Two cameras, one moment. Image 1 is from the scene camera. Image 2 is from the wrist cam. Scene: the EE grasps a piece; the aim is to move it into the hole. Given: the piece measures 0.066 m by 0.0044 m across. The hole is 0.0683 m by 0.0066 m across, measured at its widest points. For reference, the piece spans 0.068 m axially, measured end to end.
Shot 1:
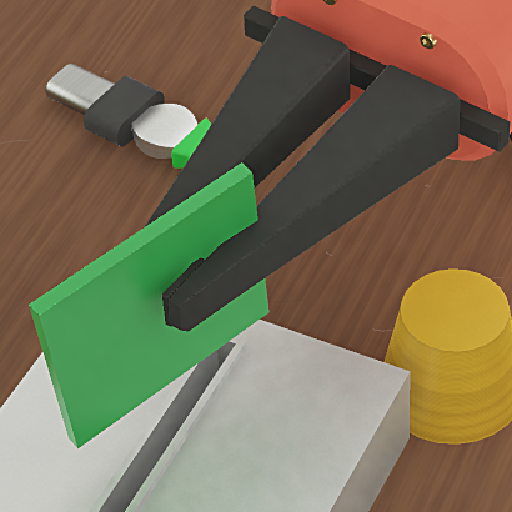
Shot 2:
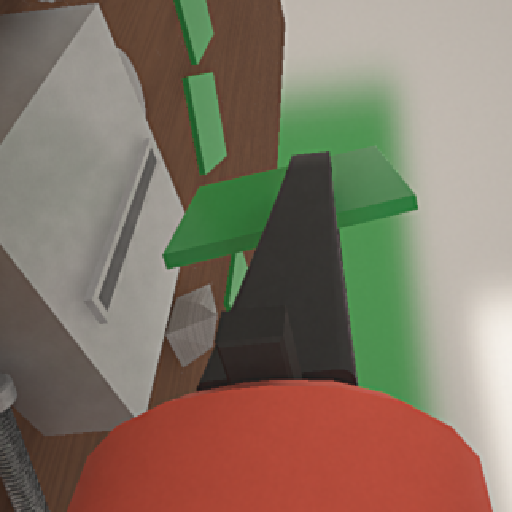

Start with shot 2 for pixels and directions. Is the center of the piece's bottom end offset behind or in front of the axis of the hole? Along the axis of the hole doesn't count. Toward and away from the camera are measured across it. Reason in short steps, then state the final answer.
Shot 2: leading end at (185, 221), hole at (132, 218)
Shot 1: leading end at (171, 374), hole at (169, 424)
Let g be the gap along the axis, d the offset away from shot 2's camera, and s the offset downward in shot 2
s ≈ 2.5 mm
In shot 2 it looks 15.8 mm out along the axis: 0.92 g + 0.4 d = 15.8
In shot 1 it looks 2.1 mm across the axis (right is positive): -0.98 d - 0.22 s = 2.1
Solving: g = 18.3 mm, d = -2.7 mm
So: In front
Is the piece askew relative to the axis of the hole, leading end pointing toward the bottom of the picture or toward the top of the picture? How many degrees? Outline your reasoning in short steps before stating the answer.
Leading end at (185, 221)
50 mm back along its center line: (337, 185)
If it were straight, that would be at (341, 205)
The difference has a component of 20.5 px toward the top of the picture
At about 3.14 px/mm, that's 20.5 / 3.14 = 6.5 mm
Its tail end leans asin(6.5 / 50) = 7° that way, so its leading end points toward the bottom of the picture
So: Down, 7°
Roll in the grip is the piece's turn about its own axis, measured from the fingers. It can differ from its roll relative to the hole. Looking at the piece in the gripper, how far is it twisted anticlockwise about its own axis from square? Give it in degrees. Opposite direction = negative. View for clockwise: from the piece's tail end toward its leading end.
-16
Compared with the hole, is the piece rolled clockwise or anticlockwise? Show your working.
Across its leading end, its midline runs from (183, 214) to (187, 227)
Matched to the hole, that would run from (183, 216) to (187, 225)
So it's rolled about 25° clockwise
So: Clockwise
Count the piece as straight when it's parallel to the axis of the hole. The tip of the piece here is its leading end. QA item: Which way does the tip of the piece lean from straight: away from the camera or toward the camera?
The tip leans 4° toward the camera.
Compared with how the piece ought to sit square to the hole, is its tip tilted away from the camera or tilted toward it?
Toward it
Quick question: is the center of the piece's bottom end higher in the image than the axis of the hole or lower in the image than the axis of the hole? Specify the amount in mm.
Lower, 2.5 mm
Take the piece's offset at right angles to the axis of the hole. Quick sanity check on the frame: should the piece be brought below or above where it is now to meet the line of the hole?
Above
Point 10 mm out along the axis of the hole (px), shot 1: (167, 402)
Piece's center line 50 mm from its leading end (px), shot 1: (151, 276)
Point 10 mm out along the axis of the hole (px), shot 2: (162, 215)
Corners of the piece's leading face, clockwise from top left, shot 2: (198, 187), (202, 197), (166, 269), (161, 254)
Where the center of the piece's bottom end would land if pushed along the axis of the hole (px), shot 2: (129, 226)
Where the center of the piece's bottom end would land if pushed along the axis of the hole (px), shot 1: (176, 415)
